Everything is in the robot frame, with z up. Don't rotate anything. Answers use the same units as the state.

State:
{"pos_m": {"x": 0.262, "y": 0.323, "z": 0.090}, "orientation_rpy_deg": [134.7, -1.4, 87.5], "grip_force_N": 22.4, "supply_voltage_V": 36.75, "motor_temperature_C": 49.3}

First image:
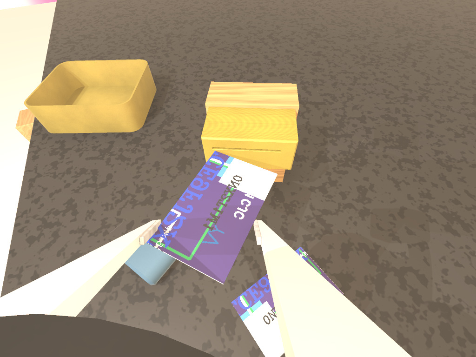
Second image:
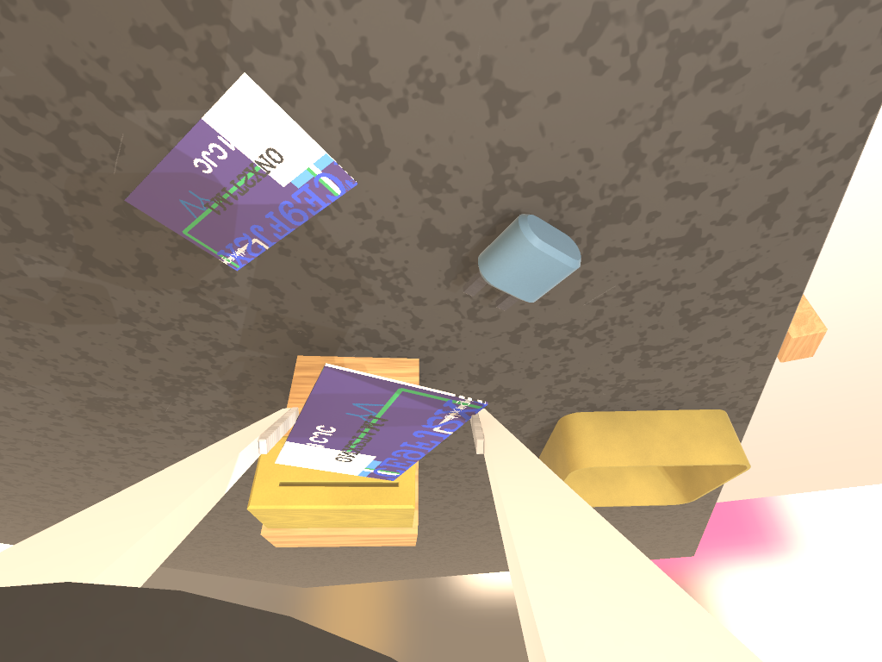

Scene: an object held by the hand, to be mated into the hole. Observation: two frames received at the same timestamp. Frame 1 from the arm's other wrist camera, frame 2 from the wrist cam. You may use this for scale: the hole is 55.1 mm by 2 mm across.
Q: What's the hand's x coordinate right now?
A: 0.262 m
